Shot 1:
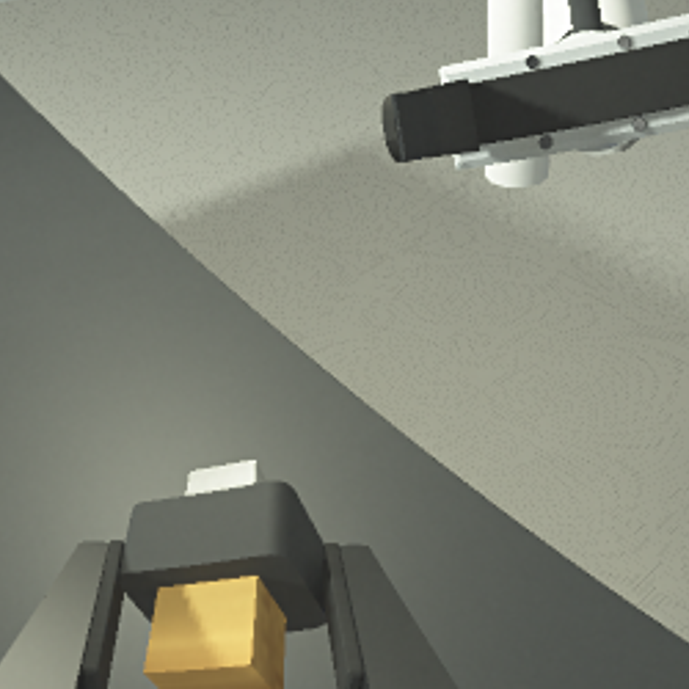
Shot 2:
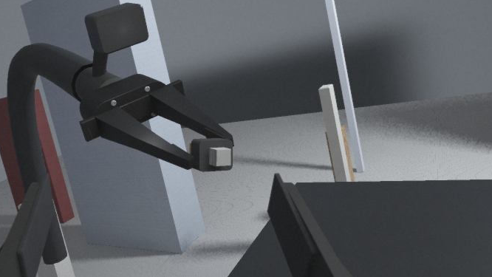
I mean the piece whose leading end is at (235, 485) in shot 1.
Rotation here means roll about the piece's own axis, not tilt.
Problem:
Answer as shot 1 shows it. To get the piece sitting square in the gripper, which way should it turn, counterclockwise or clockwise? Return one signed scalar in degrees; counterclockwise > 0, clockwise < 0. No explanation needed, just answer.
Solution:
-22

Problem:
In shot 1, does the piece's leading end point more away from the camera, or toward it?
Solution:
away
